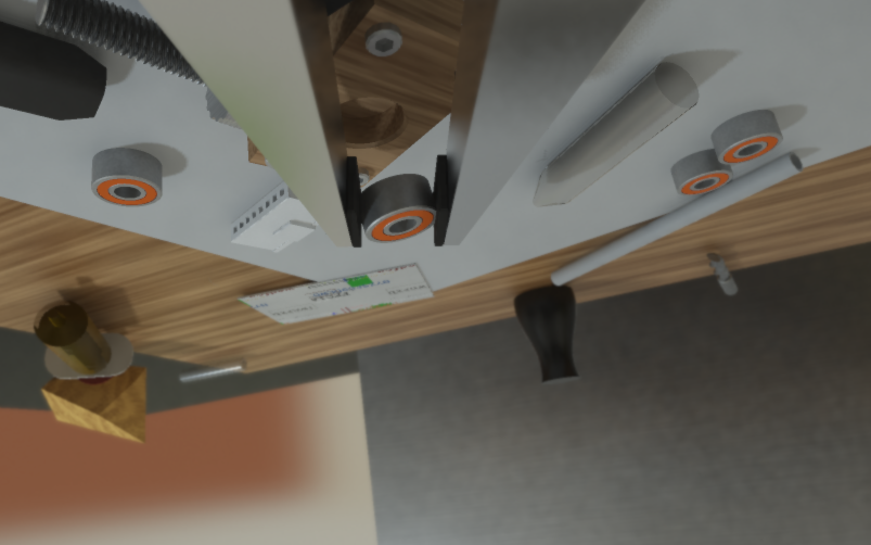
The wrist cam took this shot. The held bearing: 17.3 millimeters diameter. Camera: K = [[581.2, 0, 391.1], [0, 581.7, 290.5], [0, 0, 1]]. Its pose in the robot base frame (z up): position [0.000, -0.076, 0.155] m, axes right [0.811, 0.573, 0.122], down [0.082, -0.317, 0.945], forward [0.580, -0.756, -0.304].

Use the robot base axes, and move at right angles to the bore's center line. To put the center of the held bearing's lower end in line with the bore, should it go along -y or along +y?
+y
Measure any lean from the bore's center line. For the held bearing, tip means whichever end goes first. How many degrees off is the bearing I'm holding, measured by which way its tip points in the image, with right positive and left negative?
-9°
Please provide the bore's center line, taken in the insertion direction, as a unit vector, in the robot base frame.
[0.00, 0.00, -1.00]
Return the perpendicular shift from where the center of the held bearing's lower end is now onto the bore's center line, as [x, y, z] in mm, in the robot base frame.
[-6.6, 1.6, 0.0]
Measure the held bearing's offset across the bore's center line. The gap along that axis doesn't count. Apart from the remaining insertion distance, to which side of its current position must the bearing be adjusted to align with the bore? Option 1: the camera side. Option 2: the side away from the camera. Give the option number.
1
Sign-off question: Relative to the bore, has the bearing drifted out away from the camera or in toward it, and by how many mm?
Out away from the camera, 5.3 mm
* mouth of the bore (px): [365, 124]
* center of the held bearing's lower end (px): [392, 194]
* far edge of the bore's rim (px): [368, 146]
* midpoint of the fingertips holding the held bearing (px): [397, 221]
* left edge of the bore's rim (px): [326, 130]
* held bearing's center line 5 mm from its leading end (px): [398, 213]
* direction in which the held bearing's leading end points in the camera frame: [-0.27, -0.92, 0.29]
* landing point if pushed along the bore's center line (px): [384, 135]
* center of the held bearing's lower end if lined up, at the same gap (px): [372, 185]
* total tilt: 9 deg
